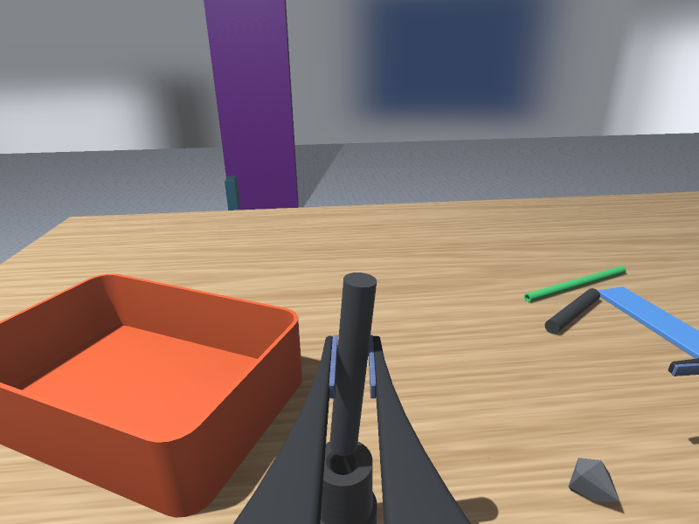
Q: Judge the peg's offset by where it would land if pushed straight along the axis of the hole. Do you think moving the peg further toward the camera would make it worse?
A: No
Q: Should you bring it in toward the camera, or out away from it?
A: In toward the camera
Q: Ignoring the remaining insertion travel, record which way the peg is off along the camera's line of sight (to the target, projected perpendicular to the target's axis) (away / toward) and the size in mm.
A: Away, 1.4 mm
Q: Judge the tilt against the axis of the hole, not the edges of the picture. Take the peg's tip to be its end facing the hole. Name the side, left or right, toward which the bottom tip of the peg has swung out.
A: left
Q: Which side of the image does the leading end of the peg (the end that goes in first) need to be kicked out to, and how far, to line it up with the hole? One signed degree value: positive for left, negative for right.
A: -5°
